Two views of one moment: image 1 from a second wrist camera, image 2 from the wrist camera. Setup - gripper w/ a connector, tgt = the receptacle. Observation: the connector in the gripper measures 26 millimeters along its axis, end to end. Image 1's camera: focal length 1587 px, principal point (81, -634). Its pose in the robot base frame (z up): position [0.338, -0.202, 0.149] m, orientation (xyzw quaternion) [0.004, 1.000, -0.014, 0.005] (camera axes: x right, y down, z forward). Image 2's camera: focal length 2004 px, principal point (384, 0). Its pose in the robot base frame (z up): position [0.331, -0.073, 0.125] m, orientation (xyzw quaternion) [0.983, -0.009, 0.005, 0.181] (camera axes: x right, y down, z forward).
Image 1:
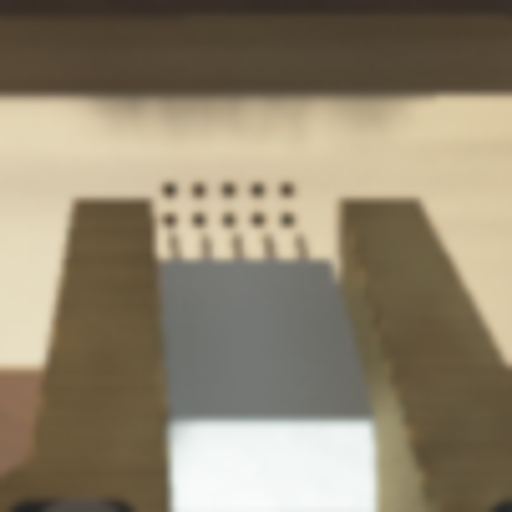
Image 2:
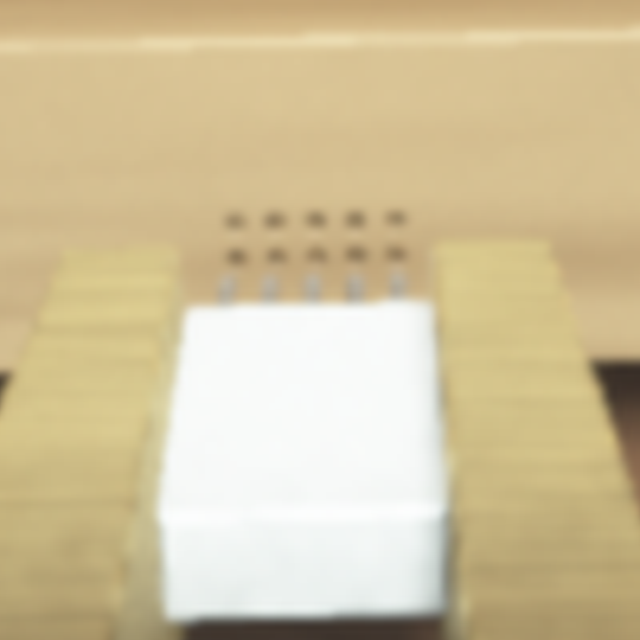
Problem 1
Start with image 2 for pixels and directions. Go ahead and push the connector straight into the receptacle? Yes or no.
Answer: Yes. It's lined up and straight, so slide it straight in.
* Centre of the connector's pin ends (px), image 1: (236, 255)
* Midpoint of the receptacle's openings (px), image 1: (228, 205)
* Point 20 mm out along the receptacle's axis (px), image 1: (251, 341)
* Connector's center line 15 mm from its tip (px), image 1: (254, 366)
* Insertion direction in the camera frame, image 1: [0.01, 0.03, 1.00]
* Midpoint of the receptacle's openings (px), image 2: (315, 240)
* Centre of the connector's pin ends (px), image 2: (313, 300)
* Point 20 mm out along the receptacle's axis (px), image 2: (309, 412)
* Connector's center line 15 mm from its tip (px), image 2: (308, 440)
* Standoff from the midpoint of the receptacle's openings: 8 mm
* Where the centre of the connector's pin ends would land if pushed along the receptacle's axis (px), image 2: (315, 238)
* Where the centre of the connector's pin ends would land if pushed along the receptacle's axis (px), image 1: (228, 206)

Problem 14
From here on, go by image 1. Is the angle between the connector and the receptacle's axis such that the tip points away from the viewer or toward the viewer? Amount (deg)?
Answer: 0.0°
